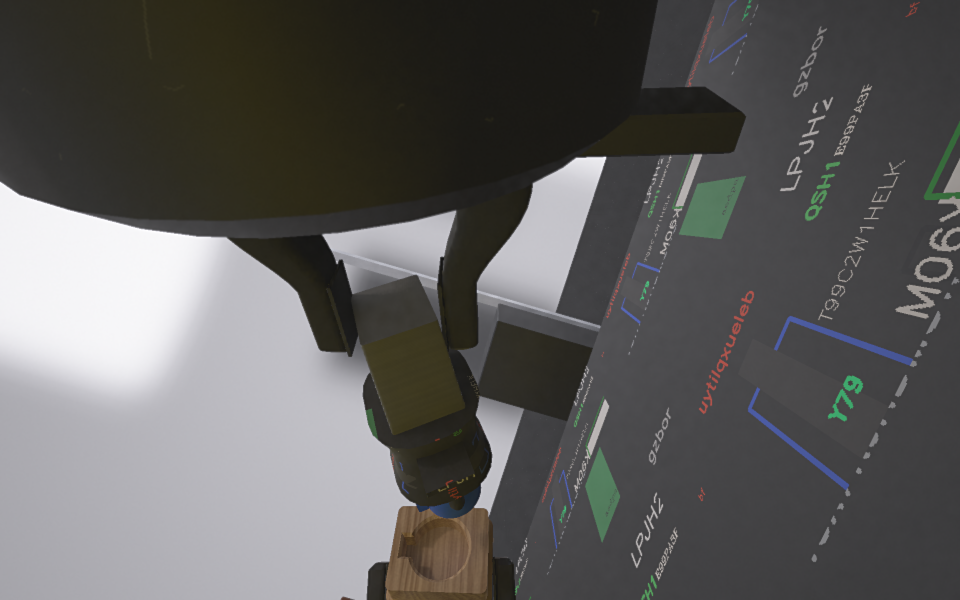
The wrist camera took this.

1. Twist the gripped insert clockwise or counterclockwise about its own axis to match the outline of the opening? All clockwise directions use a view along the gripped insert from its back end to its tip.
clockwise
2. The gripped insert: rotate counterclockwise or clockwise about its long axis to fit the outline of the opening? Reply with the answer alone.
clockwise
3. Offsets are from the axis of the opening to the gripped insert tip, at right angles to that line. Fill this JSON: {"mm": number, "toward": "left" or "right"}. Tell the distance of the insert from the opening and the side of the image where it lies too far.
{"mm": 7.5, "toward": "right"}
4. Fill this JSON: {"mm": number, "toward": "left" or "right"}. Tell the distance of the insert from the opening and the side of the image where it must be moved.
{"mm": 7.5, "toward": "left"}
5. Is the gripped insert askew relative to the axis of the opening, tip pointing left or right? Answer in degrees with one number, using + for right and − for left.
5.6
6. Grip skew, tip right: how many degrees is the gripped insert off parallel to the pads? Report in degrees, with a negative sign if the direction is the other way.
6.0
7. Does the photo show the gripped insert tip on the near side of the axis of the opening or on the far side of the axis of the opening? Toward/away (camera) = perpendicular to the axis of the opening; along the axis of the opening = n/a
far side
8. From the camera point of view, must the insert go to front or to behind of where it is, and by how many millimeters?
To front, 6.3 mm
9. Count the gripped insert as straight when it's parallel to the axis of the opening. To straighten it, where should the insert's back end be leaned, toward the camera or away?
It should be leaned toward the camera.
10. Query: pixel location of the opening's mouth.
[439, 546]
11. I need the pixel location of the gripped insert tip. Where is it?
[453, 491]
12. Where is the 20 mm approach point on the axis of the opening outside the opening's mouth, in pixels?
[434, 520]
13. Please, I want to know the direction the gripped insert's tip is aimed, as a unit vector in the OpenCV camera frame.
[0.13, 0.77, 0.62]
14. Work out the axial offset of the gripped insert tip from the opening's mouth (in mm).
22.5
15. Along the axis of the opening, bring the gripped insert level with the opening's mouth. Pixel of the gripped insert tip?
[457, 522]
